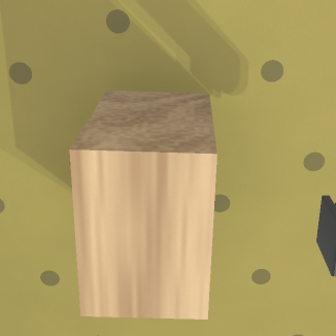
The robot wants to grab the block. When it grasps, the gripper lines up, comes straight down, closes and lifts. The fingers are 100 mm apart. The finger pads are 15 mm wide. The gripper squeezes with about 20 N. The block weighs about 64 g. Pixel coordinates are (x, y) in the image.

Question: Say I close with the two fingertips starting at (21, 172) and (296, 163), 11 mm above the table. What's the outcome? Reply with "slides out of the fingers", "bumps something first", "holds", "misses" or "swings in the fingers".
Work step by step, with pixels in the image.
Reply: Way in: clear.
The fingers overlap it by 41 mm from their tips.
Width at the pads: 38 mm
Once gripped, the pads press on it head-on.
Weight: about 64 g
Center of mass: (152, 192), 1 mm horizontally from the middle of where it's gripped
The pads can hold that.
Answer: holds
